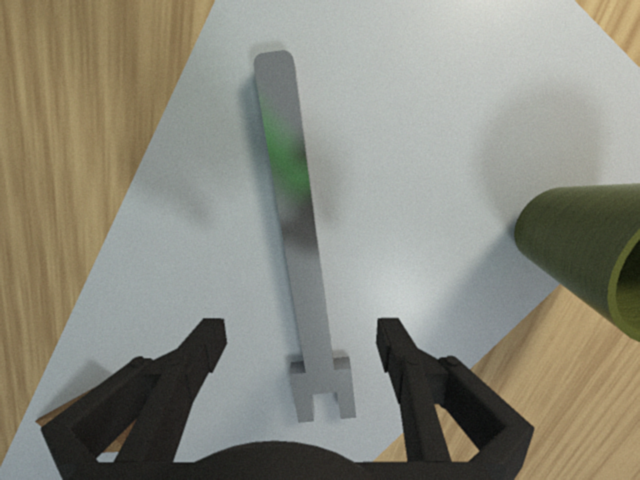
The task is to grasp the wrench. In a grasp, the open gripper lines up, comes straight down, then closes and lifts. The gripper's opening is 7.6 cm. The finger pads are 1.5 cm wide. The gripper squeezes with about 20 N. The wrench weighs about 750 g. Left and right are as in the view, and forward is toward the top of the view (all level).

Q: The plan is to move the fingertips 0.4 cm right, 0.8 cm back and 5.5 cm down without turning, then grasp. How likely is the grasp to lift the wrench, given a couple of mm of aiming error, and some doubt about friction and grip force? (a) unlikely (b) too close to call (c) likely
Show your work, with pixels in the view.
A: Open fingertips: (258, 292) and (365, 292)
Their height above the table: 1.6 cm
Way in: clear.
Between the pads: nothing. They close 0.2 cm short of it.
Answer: a
